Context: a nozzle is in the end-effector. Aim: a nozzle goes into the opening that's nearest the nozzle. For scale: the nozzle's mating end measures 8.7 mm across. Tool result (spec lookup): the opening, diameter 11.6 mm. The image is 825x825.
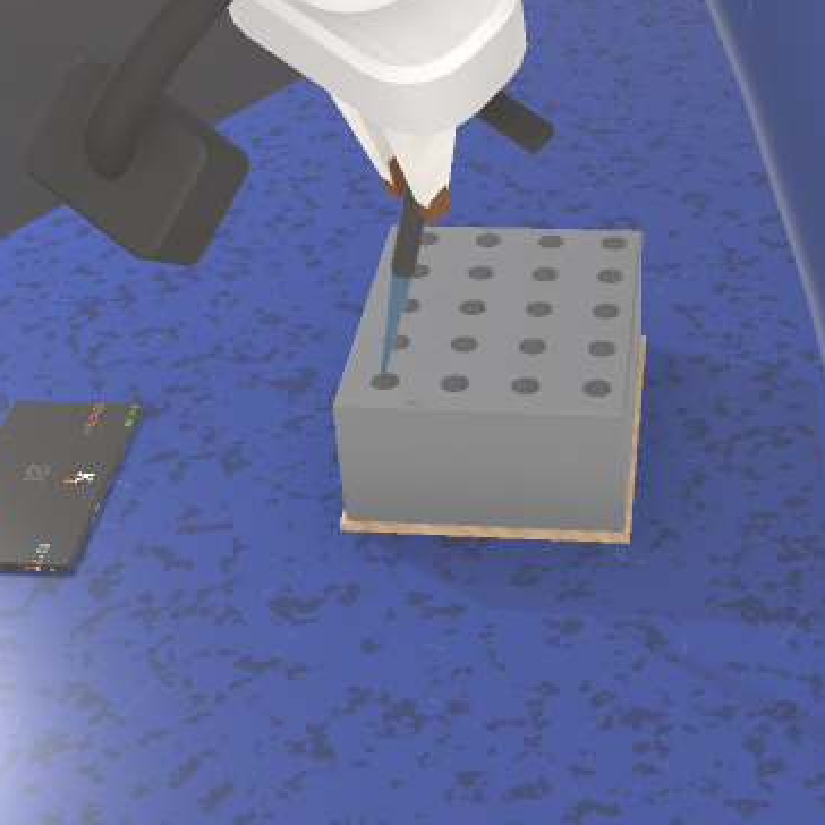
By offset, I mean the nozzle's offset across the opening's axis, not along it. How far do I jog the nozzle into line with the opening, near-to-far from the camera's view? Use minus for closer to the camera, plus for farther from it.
+7 mm

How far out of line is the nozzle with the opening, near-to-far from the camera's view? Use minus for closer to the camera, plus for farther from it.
-7 mm

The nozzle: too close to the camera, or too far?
Too close

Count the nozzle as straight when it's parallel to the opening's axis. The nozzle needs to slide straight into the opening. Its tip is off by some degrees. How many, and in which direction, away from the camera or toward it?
11 degrees, away from the camera.

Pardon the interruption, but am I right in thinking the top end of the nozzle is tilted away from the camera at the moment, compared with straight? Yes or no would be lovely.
No

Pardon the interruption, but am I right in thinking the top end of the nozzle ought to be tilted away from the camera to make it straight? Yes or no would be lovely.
Yes

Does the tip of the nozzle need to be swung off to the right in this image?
Yes.

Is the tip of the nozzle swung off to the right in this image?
No.
